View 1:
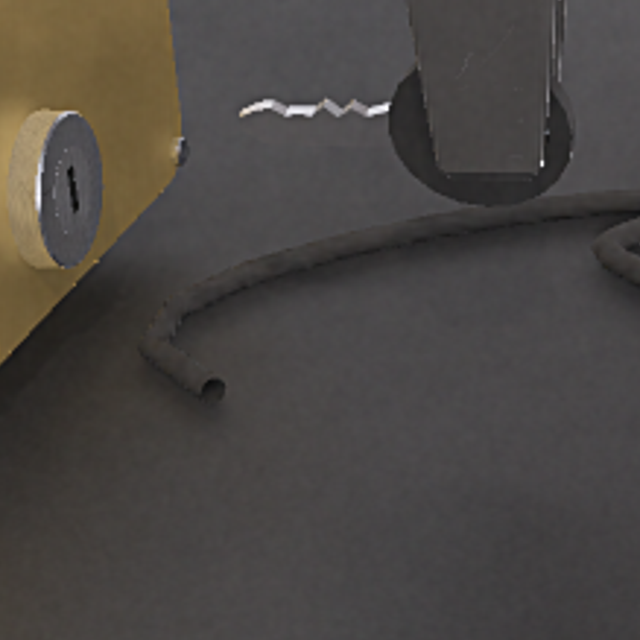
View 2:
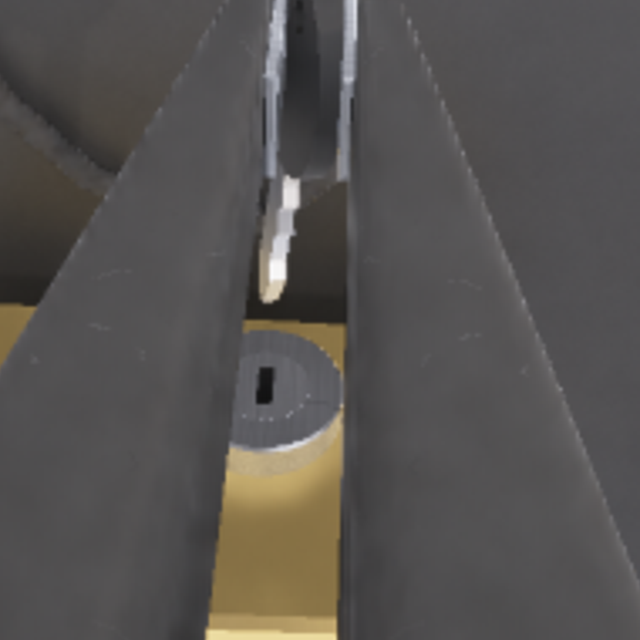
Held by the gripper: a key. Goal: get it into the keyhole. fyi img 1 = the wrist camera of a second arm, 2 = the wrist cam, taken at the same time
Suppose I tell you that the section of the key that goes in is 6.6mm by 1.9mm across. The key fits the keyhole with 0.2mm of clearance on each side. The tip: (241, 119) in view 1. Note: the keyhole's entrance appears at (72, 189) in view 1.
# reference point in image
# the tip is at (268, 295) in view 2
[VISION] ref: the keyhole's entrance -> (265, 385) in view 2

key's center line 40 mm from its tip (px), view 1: (533, 128)
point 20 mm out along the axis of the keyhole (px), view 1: (203, 193)
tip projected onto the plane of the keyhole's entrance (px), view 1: (64, 116)
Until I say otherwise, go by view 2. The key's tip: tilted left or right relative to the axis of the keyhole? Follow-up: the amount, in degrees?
left, 3°
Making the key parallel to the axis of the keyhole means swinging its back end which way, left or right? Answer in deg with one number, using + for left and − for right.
+3
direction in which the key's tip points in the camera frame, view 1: [-0.92, -0.06, 0.38]
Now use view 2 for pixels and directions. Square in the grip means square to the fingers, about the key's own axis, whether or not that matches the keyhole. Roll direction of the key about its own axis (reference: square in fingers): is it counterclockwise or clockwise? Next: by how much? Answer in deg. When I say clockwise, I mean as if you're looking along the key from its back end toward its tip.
counterclockwise, 16°
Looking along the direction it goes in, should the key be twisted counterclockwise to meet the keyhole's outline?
No.
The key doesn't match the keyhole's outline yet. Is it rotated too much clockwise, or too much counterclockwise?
It's rotated too much counterclockwise.
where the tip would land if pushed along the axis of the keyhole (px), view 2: (254, 447)
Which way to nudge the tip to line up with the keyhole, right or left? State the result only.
right
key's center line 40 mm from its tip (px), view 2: (311, 18)
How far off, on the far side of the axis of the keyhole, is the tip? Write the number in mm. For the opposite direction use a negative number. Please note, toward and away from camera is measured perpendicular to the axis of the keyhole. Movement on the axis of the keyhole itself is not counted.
-10.9
